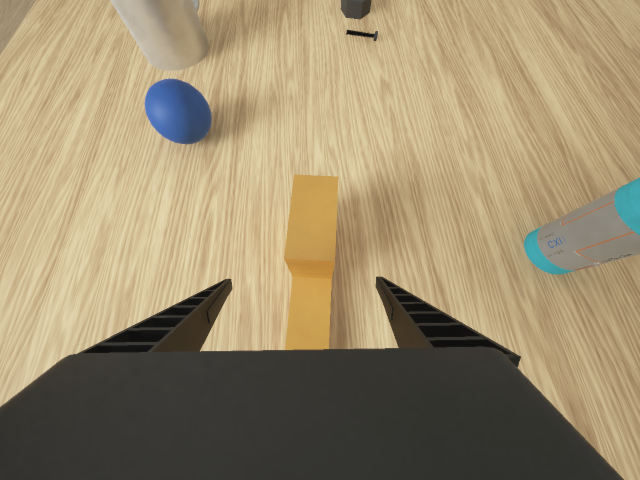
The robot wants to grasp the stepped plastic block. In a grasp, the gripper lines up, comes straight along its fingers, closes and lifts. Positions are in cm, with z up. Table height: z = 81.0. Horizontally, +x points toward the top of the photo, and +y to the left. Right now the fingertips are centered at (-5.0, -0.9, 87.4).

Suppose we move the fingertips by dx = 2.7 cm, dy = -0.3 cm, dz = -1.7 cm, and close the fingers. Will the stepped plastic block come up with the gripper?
Yes.

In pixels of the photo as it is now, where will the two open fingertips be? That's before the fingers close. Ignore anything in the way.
(249, 251) and (372, 249)

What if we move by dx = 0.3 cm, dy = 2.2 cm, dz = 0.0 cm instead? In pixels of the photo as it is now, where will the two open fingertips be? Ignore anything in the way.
(197, 279) and (340, 276)

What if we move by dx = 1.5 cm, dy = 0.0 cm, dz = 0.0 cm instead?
(235, 261) and (373, 259)

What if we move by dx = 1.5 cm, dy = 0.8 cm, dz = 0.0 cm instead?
(222, 261) and (361, 259)
